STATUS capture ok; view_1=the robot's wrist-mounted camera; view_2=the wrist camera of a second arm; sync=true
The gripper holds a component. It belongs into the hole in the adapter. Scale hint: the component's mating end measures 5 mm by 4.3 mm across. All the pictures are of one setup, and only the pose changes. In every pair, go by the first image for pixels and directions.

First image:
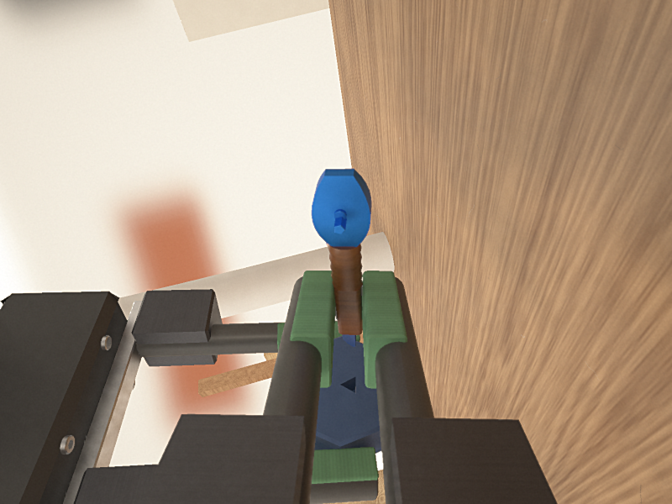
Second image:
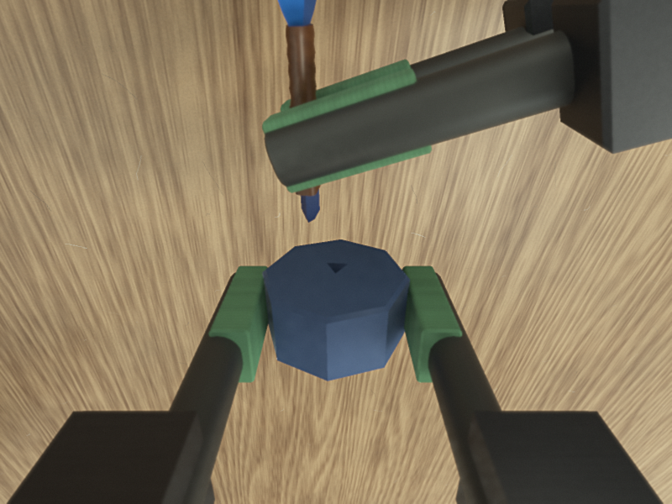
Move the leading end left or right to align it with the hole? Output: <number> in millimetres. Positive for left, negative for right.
0

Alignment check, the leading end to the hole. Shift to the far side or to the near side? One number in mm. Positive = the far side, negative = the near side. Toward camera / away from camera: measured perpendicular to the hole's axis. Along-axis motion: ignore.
-7

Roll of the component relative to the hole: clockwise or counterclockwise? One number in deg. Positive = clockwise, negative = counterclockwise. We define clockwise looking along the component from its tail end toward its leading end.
4

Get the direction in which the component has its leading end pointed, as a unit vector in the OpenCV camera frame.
[0.07, 0.72, 0.69]

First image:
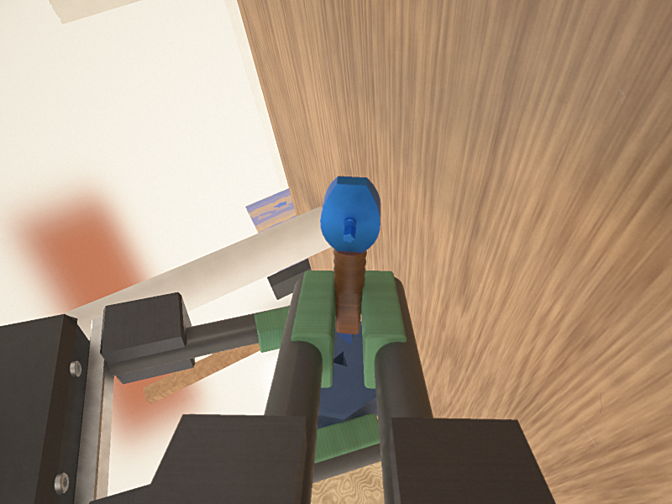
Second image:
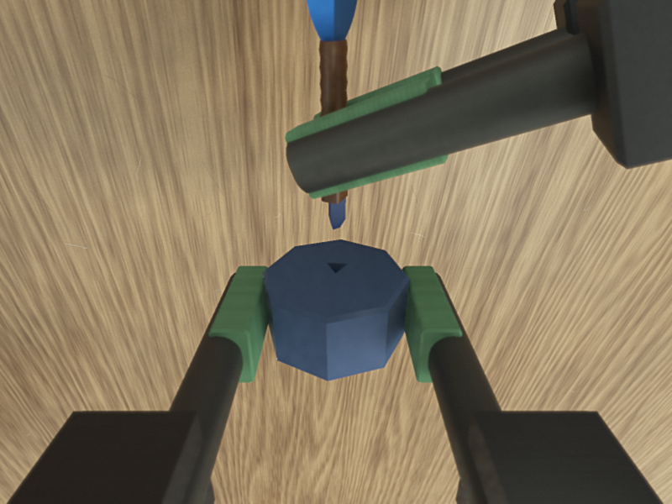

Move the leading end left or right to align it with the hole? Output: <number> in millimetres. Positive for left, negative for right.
2

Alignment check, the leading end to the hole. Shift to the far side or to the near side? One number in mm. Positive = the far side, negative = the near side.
-1

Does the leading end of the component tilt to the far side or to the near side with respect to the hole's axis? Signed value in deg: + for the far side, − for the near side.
0

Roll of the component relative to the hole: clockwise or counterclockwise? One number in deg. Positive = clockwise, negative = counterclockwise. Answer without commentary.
17

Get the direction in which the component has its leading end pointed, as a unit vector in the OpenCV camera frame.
[0.01, 0.68, 0.74]

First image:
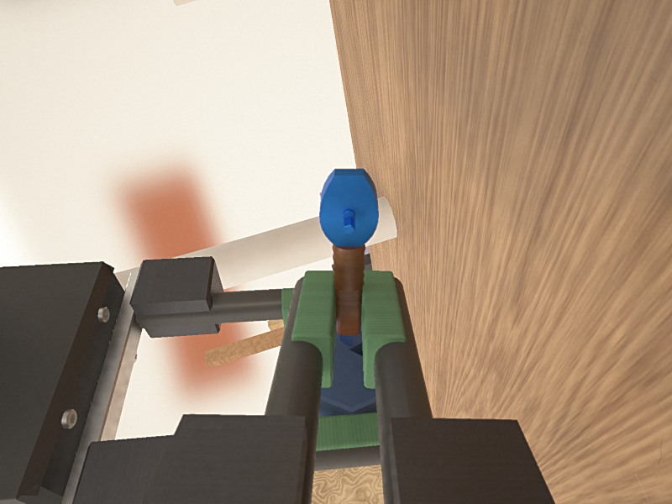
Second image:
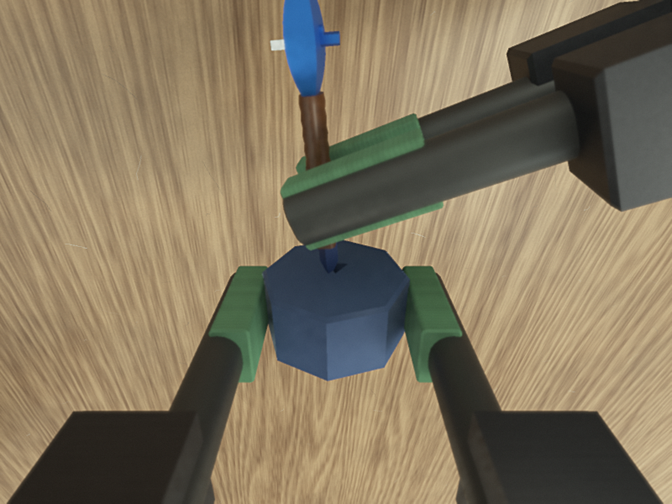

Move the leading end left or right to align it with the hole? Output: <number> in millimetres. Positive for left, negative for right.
-4

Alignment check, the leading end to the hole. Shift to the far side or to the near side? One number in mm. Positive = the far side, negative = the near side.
-2

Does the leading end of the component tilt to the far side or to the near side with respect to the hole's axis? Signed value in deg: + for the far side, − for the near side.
-4

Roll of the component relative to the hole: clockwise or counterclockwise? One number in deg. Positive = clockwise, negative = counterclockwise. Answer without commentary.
1

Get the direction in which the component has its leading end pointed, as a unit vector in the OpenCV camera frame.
[0.02, 0.72, 0.69]

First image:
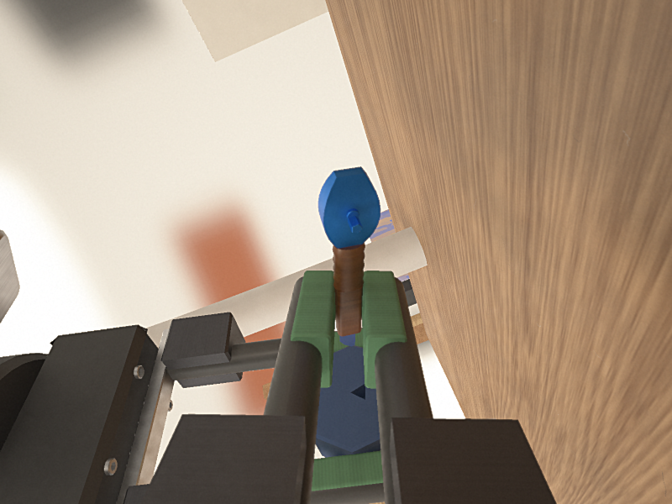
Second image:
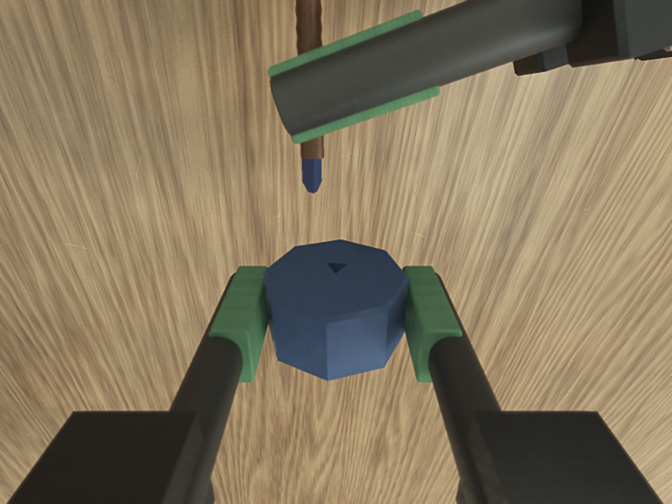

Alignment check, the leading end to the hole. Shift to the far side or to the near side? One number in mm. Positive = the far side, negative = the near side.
-6

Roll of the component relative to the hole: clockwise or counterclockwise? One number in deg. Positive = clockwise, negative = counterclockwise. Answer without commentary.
-15

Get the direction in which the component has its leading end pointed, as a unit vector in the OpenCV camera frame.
[0.02, 0.72, 0.69]

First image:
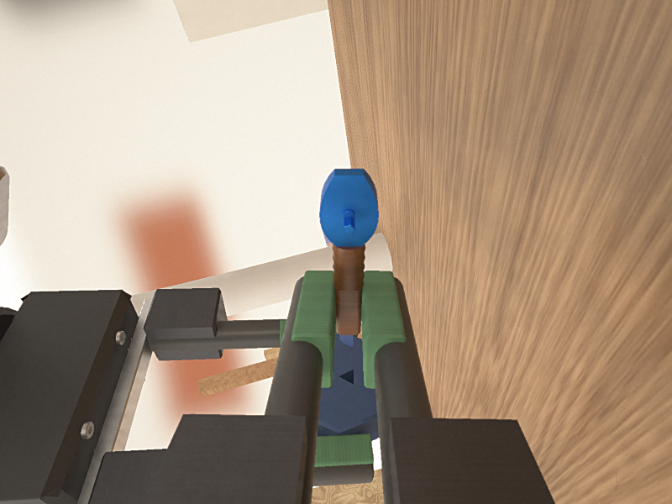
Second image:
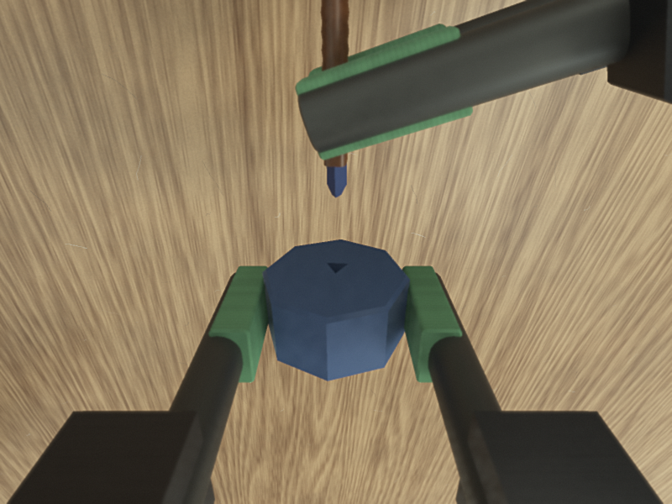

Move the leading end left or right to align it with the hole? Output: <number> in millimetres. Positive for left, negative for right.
0

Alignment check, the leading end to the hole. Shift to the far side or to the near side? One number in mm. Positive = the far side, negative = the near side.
0

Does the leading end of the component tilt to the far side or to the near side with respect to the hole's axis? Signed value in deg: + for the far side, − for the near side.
0

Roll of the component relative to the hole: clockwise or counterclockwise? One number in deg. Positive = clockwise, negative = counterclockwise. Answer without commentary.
0

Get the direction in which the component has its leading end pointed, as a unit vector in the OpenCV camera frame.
[0.02, 0.72, 0.69]
